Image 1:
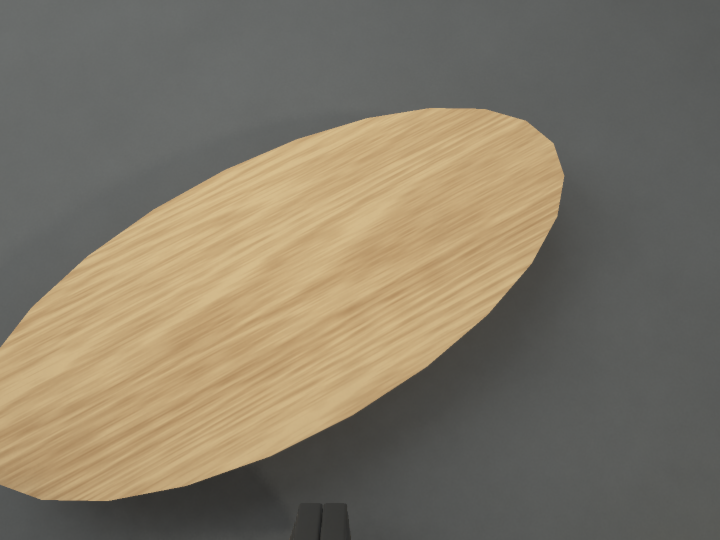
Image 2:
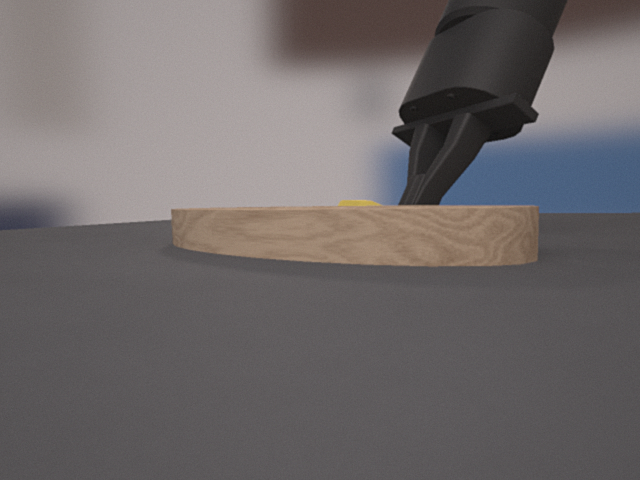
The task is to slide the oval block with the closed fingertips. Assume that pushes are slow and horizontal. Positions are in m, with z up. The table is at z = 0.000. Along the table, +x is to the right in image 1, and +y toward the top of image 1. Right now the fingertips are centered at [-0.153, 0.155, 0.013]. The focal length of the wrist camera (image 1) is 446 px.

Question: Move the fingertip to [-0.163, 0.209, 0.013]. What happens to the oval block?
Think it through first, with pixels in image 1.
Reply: The push goes from [323, 528] to [297, 342].
In image 1, it goes mostly up.
The center of mass is at [289, 290].
The push's line passes through the center of mass.
Pushing up, through the center of mass, slides it with almost no turn.
Answer: It slides along with almost no turn.
